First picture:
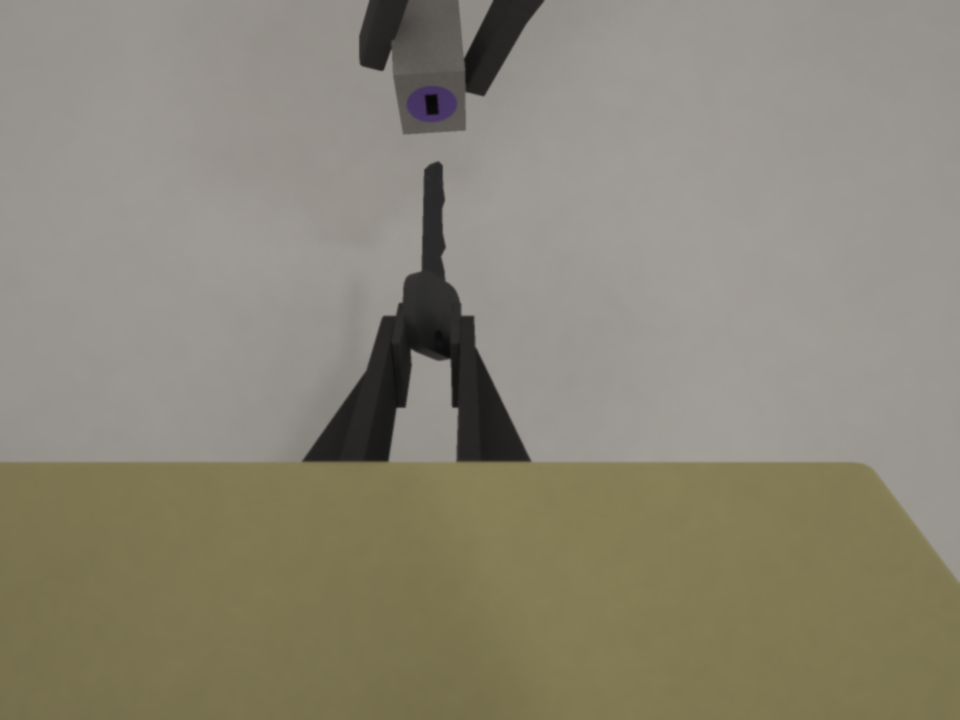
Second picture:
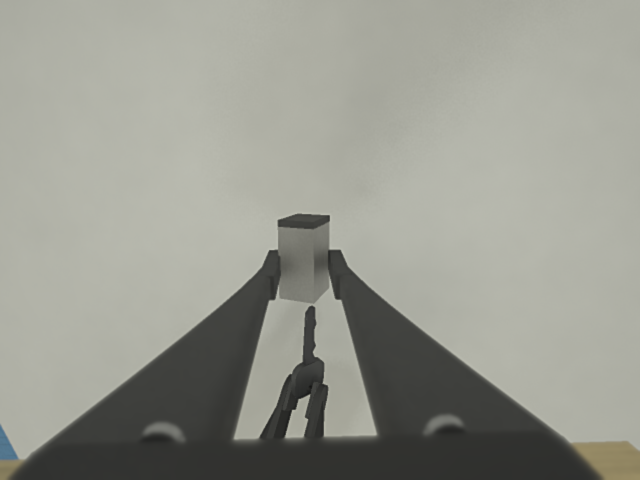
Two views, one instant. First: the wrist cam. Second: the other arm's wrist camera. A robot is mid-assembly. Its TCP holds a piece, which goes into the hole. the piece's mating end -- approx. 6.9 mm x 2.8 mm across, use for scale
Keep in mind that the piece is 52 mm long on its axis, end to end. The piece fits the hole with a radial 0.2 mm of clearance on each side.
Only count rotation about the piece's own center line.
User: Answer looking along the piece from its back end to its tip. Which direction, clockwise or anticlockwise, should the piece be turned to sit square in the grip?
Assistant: Clockwise

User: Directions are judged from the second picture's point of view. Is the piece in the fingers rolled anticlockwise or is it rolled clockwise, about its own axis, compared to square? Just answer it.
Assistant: Clockwise

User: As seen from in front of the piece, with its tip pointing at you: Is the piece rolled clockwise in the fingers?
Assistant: Yes
